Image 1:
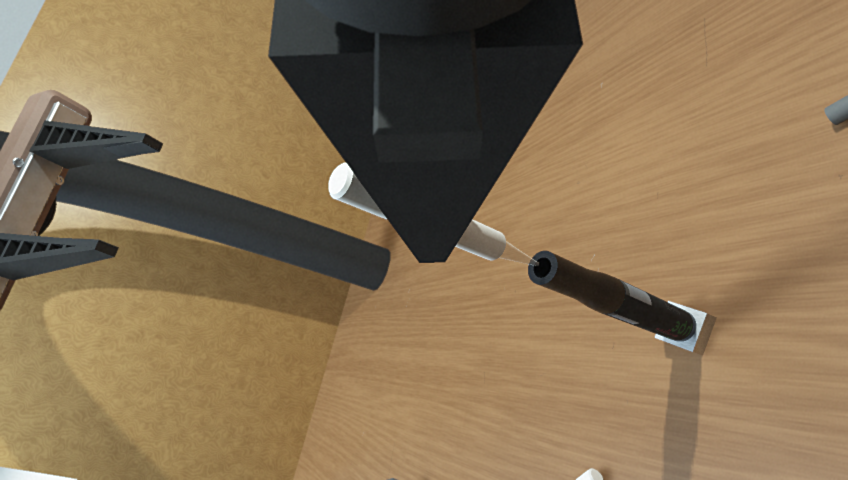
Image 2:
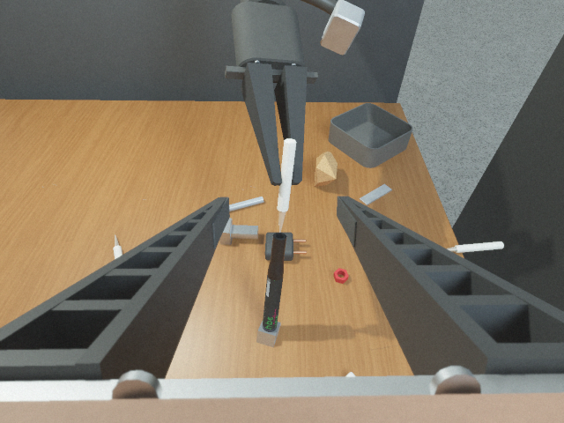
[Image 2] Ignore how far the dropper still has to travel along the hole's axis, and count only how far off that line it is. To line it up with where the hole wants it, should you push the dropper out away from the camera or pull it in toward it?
Pull in
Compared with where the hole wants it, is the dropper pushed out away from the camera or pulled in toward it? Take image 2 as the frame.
Pushed out
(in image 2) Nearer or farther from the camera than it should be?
farther
